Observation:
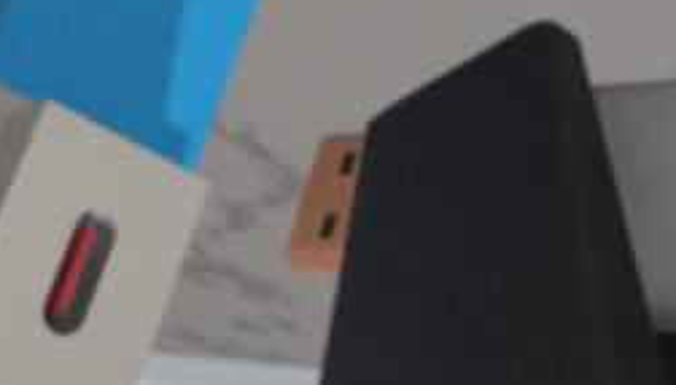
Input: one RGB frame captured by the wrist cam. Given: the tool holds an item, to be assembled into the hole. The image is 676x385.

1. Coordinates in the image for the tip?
(316, 203)

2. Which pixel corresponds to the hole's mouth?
(80, 271)

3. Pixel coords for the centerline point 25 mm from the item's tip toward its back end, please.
(666, 203)

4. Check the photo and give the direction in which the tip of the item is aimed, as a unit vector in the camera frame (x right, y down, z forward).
[-0.64, 0.13, 0.75]

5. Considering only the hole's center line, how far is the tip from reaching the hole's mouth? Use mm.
25 mm

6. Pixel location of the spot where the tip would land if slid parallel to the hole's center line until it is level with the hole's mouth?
(124, 244)

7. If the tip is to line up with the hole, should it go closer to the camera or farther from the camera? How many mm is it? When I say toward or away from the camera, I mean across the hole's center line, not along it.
Closer, 4 mm

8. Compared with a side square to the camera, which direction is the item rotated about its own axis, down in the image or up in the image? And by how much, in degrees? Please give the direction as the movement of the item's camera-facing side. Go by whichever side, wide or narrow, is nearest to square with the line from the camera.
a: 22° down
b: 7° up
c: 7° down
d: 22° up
d

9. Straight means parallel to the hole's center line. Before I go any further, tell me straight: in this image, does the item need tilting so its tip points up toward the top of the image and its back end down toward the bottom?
No

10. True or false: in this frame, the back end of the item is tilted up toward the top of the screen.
False

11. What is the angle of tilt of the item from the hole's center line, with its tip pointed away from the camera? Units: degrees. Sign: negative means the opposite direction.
-5

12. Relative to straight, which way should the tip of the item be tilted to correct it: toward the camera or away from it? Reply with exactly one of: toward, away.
away

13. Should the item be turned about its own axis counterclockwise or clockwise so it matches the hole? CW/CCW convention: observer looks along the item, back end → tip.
Clockwise
